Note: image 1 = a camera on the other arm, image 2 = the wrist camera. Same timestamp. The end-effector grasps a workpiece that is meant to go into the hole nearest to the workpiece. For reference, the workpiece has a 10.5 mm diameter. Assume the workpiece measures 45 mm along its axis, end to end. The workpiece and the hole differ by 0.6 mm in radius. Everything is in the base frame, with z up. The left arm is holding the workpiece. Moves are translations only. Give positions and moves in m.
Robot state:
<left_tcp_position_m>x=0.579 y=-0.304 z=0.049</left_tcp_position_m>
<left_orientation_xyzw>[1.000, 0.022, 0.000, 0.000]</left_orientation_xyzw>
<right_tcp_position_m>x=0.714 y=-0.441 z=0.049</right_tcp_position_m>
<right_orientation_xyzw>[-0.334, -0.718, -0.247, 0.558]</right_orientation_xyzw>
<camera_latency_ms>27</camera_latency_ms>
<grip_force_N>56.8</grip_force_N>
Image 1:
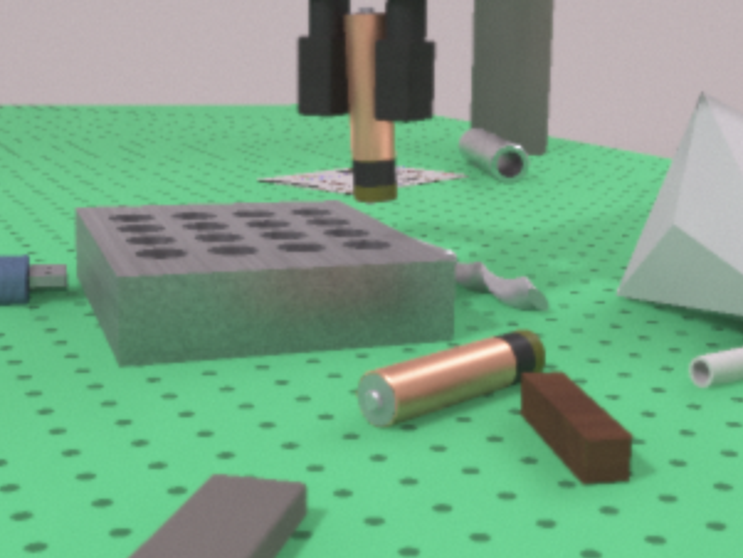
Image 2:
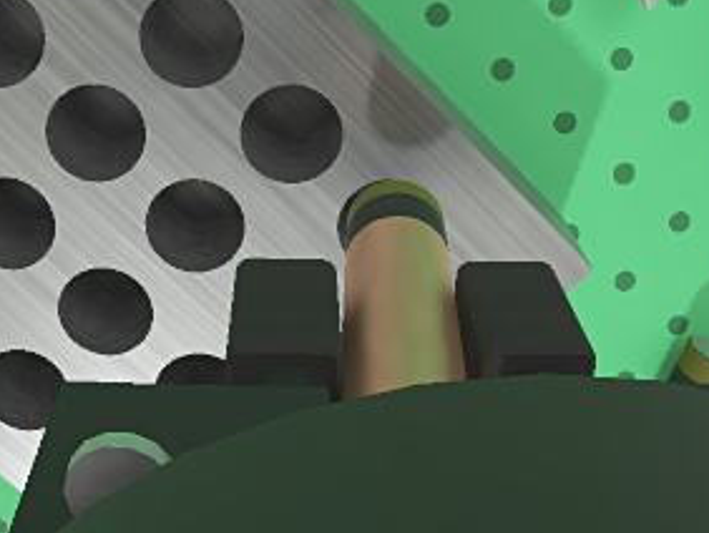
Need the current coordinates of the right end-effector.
x=0.714 y=-0.441 z=0.049
